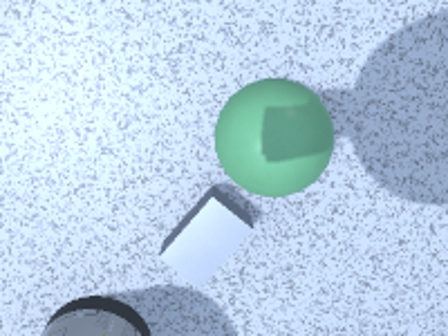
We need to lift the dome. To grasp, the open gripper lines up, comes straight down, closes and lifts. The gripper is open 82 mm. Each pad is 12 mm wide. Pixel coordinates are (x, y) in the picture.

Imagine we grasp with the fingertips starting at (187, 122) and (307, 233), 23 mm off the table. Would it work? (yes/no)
no
